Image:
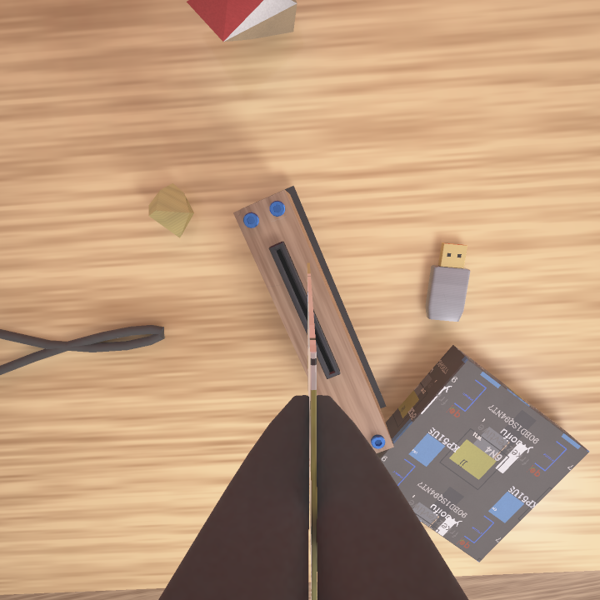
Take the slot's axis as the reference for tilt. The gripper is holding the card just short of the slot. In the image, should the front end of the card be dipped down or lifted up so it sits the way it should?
down
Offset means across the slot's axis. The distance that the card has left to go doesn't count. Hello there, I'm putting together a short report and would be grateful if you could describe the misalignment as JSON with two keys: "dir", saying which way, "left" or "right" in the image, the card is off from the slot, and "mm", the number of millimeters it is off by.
{"dir": "right", "mm": 1.5}
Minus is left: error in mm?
1.5 mm
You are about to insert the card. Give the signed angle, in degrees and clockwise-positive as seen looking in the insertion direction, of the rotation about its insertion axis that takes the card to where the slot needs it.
-22.7°
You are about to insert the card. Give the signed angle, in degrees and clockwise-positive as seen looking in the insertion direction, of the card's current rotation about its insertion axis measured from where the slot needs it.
+22.7°
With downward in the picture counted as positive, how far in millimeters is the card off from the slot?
+4.1 mm
